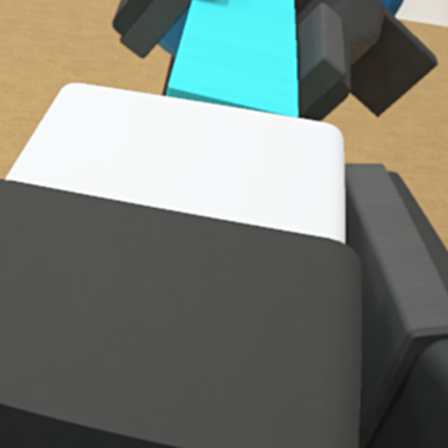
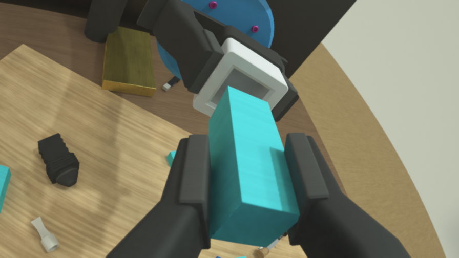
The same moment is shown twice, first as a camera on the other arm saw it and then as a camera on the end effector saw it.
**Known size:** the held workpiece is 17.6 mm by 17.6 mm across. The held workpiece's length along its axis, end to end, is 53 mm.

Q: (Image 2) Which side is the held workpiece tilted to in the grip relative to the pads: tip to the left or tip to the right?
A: left
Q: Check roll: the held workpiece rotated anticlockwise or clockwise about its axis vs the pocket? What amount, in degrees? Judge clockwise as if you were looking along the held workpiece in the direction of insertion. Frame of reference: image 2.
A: anticlockwise, 7 deg
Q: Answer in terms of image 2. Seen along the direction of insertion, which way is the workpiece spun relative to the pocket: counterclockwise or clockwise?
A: It's spun counterclockwise.
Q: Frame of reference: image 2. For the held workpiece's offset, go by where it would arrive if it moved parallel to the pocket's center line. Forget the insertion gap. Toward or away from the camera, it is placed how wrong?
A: Too much toward the camera
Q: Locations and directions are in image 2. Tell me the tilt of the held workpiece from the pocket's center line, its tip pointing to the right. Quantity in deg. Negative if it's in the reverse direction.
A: -2
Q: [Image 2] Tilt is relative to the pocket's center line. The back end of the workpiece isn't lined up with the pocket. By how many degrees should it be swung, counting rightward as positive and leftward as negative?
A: -2°
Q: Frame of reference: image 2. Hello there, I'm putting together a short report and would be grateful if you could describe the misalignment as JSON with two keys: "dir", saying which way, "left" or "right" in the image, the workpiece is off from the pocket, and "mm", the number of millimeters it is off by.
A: {"dir": "left", "mm": 2}
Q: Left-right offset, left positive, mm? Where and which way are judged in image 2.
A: 2 mm
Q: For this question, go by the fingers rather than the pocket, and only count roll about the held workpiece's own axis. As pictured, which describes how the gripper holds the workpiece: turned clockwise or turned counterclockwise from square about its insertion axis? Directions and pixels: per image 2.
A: It's held turned clockwise from square.
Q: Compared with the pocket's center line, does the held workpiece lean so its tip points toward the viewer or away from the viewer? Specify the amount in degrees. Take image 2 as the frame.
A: toward, 2 deg
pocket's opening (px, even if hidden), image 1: (188, 213)
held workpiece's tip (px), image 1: (218, 154)
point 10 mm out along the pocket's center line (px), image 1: (201, 166)
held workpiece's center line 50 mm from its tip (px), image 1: (238, 9)
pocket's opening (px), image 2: (240, 97)
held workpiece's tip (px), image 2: (237, 111)
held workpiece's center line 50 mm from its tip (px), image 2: (254, 219)
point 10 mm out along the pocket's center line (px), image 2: (241, 108)
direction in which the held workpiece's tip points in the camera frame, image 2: [-0.06, -0.60, 0.80]
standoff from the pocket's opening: 14 mm
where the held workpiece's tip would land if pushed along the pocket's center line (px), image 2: (236, 95)
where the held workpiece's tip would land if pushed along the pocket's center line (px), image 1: (203, 217)
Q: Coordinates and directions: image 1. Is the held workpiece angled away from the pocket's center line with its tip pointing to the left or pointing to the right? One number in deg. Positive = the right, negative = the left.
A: 3
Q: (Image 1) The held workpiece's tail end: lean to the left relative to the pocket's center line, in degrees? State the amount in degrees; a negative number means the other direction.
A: 3
